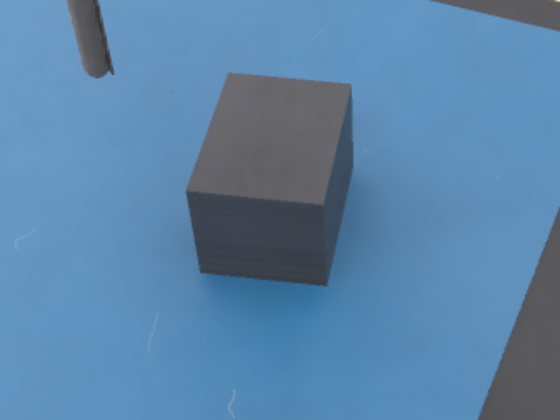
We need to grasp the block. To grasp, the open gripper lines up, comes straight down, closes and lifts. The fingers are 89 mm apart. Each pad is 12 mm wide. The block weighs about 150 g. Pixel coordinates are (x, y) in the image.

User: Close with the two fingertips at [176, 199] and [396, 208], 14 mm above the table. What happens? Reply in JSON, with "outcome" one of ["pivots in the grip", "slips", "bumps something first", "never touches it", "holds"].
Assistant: {"outcome": "holds"}
